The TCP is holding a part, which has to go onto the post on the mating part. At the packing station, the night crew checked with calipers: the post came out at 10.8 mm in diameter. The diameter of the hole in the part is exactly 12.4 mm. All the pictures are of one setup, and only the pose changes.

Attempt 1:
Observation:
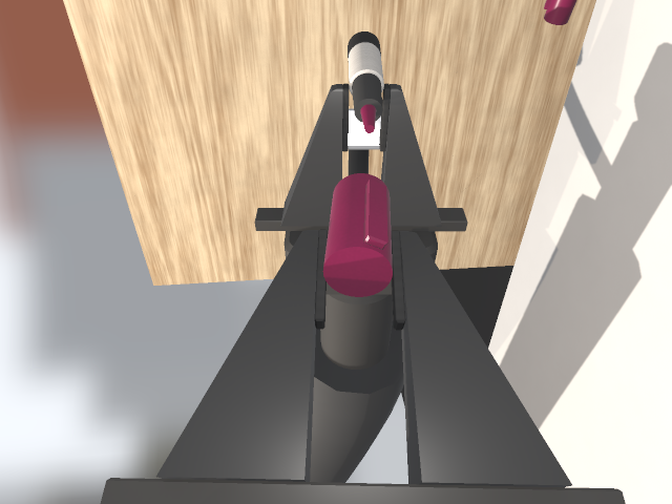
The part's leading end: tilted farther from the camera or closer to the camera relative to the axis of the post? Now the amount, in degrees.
9.6 degrees farther

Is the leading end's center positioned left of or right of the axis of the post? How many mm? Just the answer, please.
3.8 mm left

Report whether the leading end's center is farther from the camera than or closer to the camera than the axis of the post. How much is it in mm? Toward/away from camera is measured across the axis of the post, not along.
0.9 mm farther
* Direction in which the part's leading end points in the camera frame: [0.07, -0.66, 0.75]

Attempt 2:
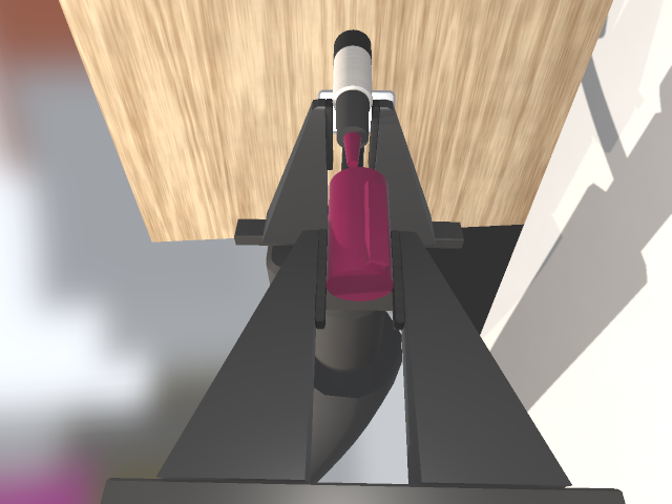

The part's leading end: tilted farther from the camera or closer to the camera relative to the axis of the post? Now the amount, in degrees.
0.0 degrees

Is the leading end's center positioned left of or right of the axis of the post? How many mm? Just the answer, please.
1.7 mm right

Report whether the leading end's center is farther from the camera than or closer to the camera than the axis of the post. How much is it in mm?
0.0 mm
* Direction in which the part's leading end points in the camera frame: [0.02, -0.85, 0.53]

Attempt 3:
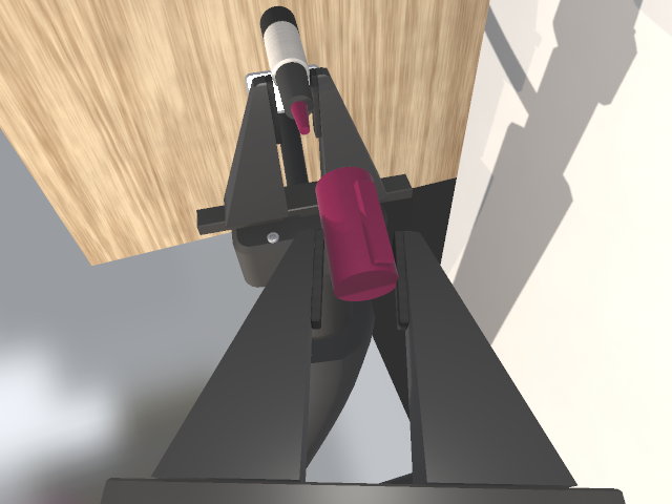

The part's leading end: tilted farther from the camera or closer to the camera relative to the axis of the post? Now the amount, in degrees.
0.7 degrees farther

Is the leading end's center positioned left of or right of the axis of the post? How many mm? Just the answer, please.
7.0 mm right

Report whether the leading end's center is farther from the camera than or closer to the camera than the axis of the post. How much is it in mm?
1.5 mm closer
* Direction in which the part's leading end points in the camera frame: [-0.16, -0.85, 0.50]

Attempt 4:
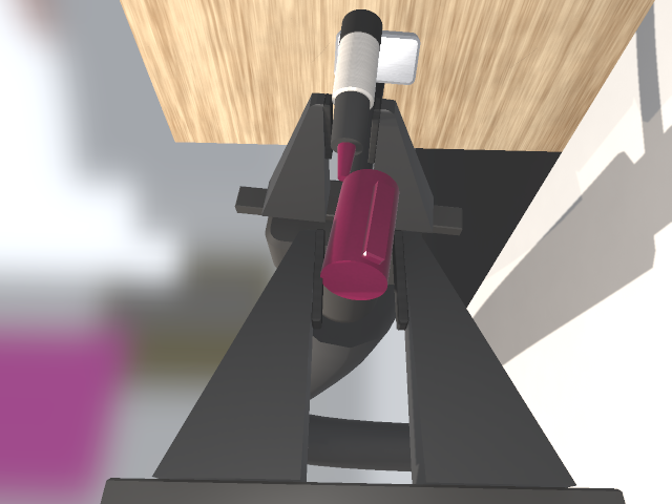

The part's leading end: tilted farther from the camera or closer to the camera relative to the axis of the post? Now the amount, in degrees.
19.3 degrees farther

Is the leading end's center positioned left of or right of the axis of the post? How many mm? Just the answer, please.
8.1 mm right
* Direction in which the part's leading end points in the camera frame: [0.17, -0.77, 0.61]

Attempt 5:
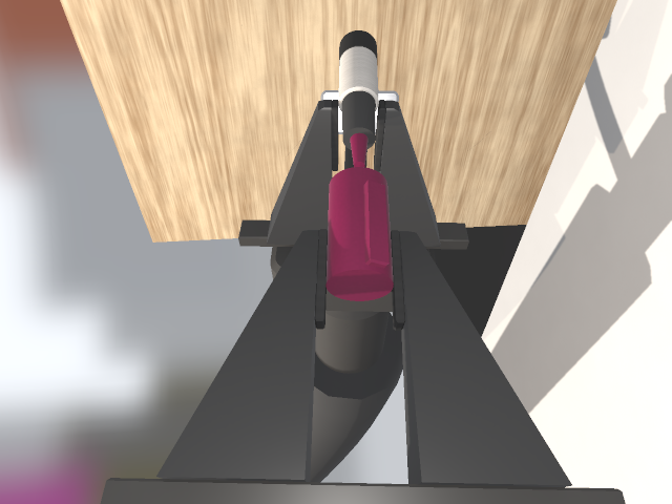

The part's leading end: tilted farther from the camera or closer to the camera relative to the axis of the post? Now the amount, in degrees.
0.4 degrees farther

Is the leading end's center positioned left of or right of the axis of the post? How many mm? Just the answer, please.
0.3 mm left

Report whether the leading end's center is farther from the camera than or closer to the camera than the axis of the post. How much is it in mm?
0.2 mm farther
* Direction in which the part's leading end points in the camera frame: [0.02, -0.85, 0.53]

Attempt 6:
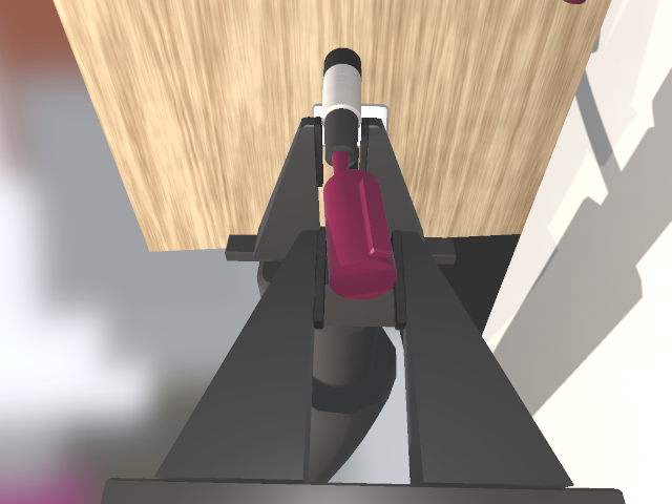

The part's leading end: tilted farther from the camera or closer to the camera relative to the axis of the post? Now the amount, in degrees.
6.7 degrees farther

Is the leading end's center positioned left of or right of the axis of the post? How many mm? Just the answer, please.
3.3 mm right

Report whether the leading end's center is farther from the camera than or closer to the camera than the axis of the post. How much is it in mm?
0.2 mm closer
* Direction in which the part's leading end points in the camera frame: [-0.06, -0.77, 0.64]

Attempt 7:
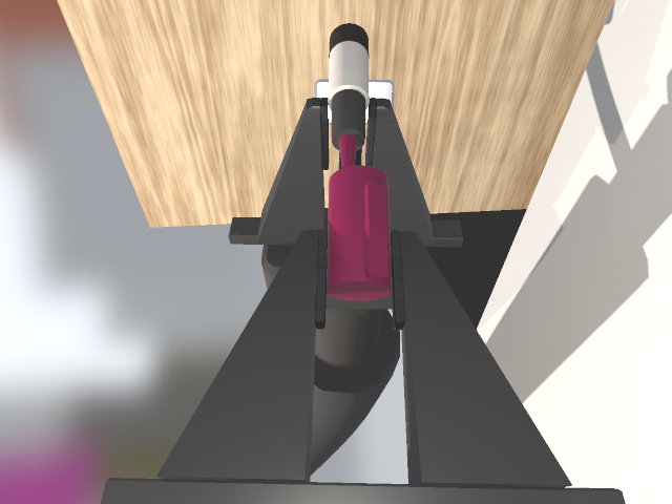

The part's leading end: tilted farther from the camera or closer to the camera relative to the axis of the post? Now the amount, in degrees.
7.4 degrees closer

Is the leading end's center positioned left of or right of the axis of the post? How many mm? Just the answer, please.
2.9 mm right

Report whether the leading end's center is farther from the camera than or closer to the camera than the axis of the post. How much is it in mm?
0.0 mm
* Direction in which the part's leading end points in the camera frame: [0.01, -0.93, 0.38]
